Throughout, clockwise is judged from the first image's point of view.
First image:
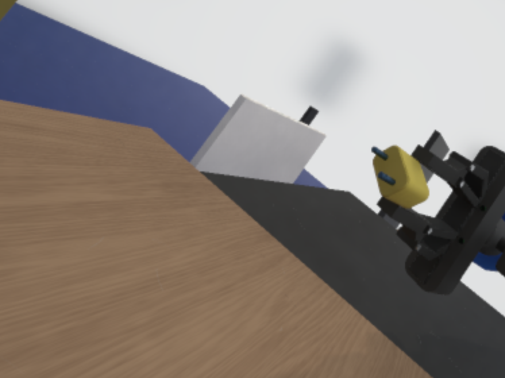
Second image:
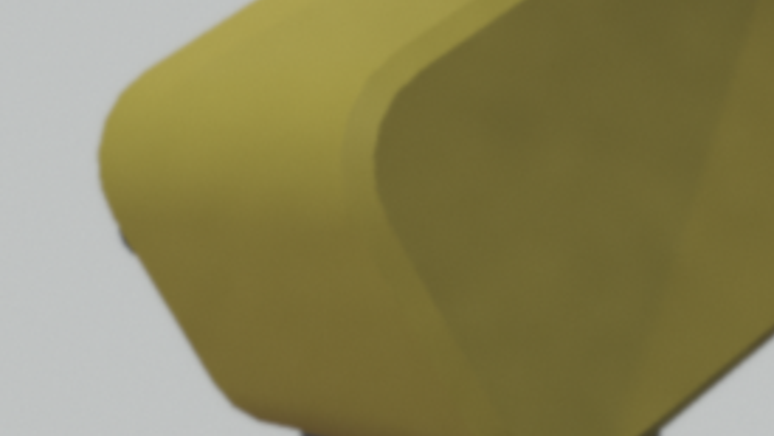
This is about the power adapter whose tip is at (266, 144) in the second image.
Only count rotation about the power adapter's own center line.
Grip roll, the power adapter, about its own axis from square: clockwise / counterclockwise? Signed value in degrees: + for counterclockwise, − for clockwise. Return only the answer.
-32
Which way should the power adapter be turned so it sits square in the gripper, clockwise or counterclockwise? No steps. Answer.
counterclockwise
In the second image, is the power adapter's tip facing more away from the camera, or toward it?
away
